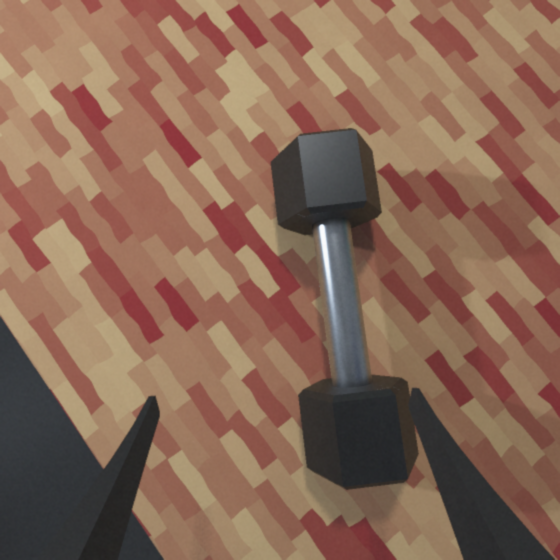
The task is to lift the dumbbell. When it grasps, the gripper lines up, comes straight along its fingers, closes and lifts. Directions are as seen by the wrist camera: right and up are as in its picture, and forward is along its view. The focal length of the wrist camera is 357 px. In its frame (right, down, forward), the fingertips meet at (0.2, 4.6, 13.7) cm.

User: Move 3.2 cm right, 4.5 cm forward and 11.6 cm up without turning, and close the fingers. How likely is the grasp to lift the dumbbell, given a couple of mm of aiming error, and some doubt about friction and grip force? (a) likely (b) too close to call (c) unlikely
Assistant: c
